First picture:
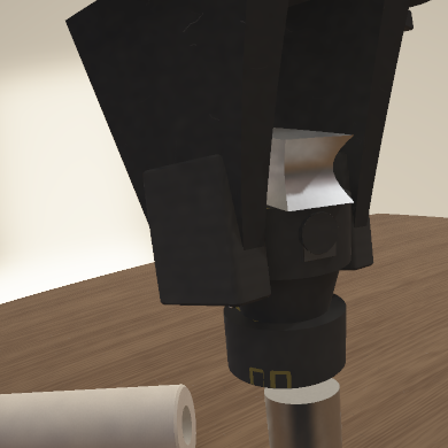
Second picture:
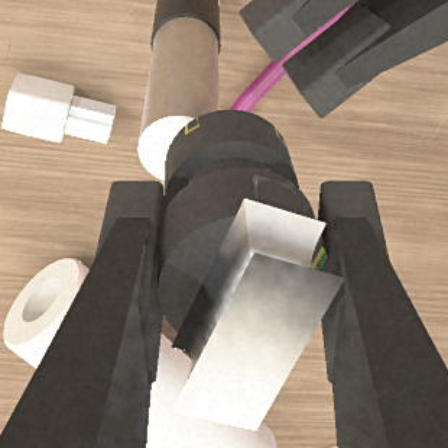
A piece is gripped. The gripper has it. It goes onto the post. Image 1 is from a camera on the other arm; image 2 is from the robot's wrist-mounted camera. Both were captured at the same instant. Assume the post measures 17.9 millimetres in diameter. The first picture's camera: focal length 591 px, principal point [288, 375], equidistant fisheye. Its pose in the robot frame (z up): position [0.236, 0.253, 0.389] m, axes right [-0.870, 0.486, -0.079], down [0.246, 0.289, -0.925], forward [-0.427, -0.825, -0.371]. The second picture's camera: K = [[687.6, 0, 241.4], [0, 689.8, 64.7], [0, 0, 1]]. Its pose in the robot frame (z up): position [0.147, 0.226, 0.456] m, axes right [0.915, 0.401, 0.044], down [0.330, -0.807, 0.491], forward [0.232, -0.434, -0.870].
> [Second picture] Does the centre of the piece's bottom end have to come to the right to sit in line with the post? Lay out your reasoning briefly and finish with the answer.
Leading end at [227, 164], post at [179, 150]
Gap along the axis ≈ 11.1 mm
Pushed straight on, it lands at [225, 132]
Its miss has a component of 46.1 px to the right
Scale that way ≈ 4.64 px/mm
Offset = 46.1 / 4.64 = 9.9 mm
Answer: no
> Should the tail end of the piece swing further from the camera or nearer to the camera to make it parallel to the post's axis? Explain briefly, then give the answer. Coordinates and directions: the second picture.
Leading end at [227, 164]
30 mm back along its center line: [242, 263]
If it were straight, that would be at [231, 278]
The difference has a component of 13.4 px nearer to the camera
At about 4.51 px/mm, that's 13.4 / 4.51 = 3.0 mm
Its tail end leans asin(3.0 / 30) = 6° that way, so its leading end points further from the camera
Answer: further
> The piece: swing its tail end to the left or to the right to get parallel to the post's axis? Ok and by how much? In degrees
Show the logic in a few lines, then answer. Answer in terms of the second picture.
Leading end at [227, 164]
30 mm back along its center line: [242, 263]
If it were straight, that would be at [231, 278]
The difference has a component of 10.0 px to the right
At about 6.18 px/mm, that's 10.0 / 6.18 = 1.6 mm
Its tail end leans asin(1.6 / 30) = 3° that way, so its leading end points to the left
Answer: left, 3 deg
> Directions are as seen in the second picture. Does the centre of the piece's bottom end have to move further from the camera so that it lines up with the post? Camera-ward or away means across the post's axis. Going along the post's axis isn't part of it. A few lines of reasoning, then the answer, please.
The second picture: leading end at [227, 164], post at [179, 150]
The first picture: leading end at [286, 360], post at [301, 388]
Let g be the gap along the axis, d the offset away from the second picture's camera, and s the offset to the right in the second picture
s ≈ 9.9 mm
In the second picture it looks 2.3 mm out along the axis: 0.59 g + 0.8 d - 0.04 s = 2.3
In the first picture it looks 6.0 mm out along the axis: 0.92 g + 0.25 d - 0.3 s = 6.0
Solving: g = 11.0 mm, d = -4.8 mm
Answer: yes
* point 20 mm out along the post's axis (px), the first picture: [295, 306]
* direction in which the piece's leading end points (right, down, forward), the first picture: [0.04, 0.88, 0.47]
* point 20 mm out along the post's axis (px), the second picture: [176, 212]
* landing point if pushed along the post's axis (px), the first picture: [291, 408]
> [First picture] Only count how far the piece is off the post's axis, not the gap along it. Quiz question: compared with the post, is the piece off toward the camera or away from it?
Toward it
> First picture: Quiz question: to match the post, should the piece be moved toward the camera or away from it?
Away from it
